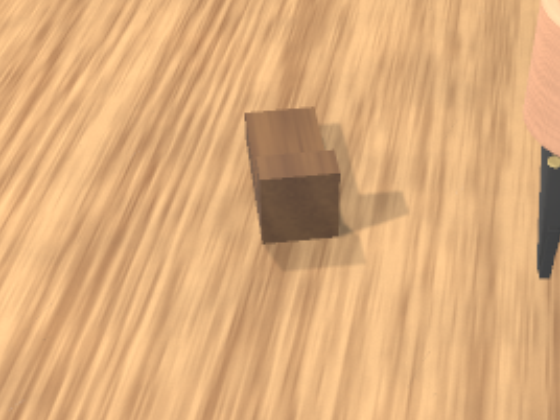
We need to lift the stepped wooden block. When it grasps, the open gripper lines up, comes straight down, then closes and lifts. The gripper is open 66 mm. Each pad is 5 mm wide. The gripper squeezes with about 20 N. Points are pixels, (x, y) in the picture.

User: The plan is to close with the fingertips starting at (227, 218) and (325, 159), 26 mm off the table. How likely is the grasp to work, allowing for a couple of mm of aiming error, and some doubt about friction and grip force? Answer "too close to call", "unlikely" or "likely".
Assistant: too close to call
